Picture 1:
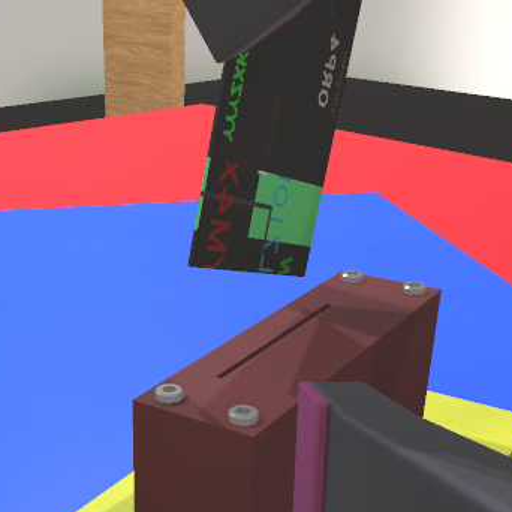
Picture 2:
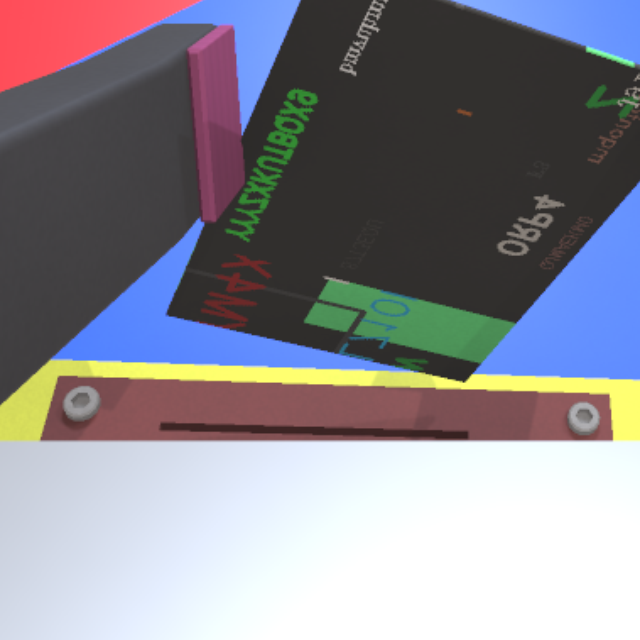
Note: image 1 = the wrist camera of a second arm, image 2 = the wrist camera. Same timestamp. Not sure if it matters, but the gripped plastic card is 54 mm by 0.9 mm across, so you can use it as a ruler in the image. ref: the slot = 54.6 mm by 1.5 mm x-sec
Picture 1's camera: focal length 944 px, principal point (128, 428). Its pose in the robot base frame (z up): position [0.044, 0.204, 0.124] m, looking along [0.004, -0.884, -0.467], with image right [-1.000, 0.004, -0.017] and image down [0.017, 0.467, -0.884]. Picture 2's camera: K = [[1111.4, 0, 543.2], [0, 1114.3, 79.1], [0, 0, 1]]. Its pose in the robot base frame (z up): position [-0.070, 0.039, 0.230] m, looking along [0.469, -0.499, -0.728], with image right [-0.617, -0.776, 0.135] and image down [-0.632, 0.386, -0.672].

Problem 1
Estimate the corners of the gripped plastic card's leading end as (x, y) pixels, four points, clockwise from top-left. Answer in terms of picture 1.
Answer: (190, 266), (299, 276), (302, 277), (194, 267)
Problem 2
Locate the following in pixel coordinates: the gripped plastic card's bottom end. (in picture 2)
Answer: (321, 348)
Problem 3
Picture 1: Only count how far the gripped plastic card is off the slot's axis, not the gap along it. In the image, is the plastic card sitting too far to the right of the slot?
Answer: No
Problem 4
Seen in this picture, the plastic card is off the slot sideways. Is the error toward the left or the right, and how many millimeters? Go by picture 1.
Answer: Toward the left, 7.2 mm
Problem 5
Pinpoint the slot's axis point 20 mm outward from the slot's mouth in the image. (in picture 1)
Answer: (283, 256)
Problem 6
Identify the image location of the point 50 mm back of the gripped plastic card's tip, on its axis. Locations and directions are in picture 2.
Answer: (425, 189)
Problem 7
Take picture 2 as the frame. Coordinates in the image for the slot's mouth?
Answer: (316, 430)
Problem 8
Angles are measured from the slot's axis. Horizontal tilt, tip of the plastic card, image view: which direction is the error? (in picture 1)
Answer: Left
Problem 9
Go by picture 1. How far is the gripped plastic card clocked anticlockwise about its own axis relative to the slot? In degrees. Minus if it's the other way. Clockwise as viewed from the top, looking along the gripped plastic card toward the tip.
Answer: -2
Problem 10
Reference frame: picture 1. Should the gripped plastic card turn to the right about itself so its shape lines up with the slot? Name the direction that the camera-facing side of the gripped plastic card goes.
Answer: Yes
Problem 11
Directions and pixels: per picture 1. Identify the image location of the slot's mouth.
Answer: (278, 337)
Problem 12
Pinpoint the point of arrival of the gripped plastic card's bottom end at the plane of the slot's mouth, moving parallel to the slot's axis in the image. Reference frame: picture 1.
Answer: (248, 330)
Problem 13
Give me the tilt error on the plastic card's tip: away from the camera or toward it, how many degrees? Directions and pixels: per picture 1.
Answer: Toward the camera, 16°
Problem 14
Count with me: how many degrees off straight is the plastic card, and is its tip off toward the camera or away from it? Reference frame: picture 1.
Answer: 16 degrees, toward the camera.
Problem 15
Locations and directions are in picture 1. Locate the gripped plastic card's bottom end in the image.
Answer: (251, 272)
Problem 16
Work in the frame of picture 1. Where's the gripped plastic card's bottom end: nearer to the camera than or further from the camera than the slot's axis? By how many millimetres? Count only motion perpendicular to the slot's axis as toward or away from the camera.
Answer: Further, 4.1 mm
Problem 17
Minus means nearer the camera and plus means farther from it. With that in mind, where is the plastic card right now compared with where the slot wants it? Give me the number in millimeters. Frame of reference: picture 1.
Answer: +4.1 mm
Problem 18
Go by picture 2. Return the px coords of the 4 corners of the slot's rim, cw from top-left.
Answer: (165, 422), (464, 431), (464, 438), (163, 430)
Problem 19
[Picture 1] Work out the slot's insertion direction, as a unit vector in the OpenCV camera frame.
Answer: [0.02, 0.88, 0.47]
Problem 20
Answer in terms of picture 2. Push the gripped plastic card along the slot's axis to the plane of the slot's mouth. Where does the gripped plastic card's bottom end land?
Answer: (322, 388)
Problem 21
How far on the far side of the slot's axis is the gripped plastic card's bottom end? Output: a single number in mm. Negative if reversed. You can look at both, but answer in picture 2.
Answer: +8.2
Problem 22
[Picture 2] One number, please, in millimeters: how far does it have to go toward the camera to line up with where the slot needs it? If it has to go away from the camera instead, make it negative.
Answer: +8.2 mm
